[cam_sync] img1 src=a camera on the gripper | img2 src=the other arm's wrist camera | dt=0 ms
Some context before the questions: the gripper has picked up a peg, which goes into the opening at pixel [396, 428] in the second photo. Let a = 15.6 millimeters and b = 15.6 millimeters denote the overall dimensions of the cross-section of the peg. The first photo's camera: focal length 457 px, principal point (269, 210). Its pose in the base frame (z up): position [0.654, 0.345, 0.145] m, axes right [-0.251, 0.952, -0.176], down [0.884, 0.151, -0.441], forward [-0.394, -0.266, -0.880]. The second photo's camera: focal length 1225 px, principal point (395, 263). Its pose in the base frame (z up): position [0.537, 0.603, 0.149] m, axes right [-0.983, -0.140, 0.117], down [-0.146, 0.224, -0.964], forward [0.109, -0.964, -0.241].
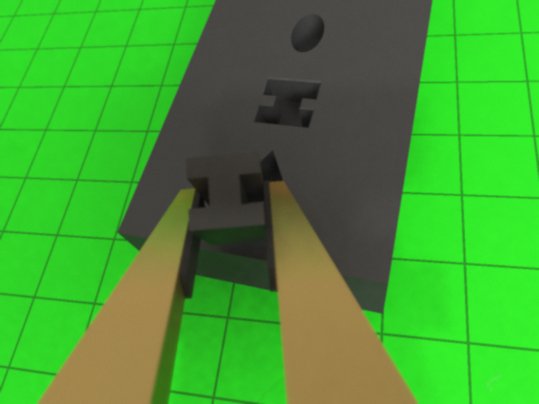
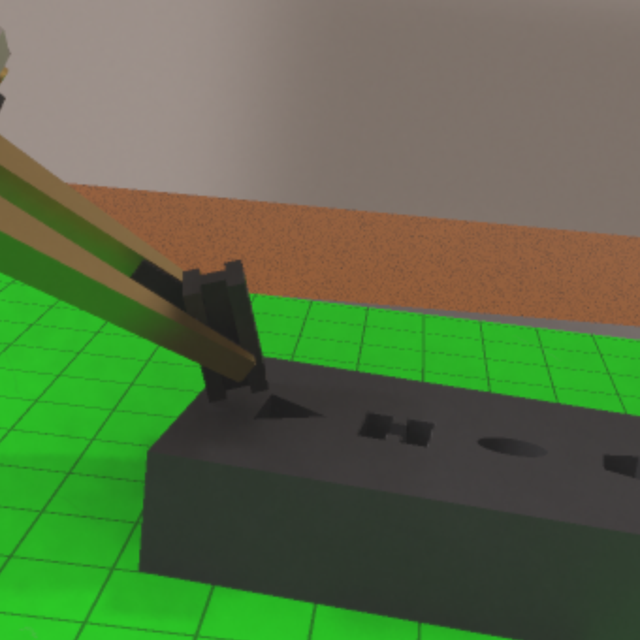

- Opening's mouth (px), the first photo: (287, 101)
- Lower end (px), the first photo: (238, 215)
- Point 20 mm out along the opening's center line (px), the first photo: (277, 55)
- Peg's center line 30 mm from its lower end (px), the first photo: (225, 191)
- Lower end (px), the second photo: (237, 382)
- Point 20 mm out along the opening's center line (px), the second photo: (406, 355)
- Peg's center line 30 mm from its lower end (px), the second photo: (213, 280)
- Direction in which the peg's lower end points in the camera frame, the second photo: [0.15, 0.90, 0.41]
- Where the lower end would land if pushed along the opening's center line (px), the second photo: (236, 398)
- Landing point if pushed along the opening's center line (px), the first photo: (241, 222)

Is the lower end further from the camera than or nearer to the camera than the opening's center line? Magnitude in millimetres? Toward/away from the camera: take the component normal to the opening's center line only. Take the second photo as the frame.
Further, 9.9 mm

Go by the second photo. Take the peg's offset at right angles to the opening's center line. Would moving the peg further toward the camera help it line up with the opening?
Yes

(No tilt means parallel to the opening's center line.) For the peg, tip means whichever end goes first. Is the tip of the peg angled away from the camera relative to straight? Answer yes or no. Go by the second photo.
yes

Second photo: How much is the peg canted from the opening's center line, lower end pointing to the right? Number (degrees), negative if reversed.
+16

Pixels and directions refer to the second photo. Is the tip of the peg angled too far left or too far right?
Too far right

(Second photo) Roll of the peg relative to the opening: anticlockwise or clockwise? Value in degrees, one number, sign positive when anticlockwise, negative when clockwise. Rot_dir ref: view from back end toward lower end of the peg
+18

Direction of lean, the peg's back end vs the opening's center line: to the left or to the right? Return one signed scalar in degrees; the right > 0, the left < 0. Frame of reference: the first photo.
+4

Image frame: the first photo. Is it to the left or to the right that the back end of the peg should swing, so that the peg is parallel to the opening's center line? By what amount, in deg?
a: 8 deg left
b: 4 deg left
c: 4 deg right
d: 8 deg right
b

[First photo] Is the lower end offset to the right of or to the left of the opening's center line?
Left

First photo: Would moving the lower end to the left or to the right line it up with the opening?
Right
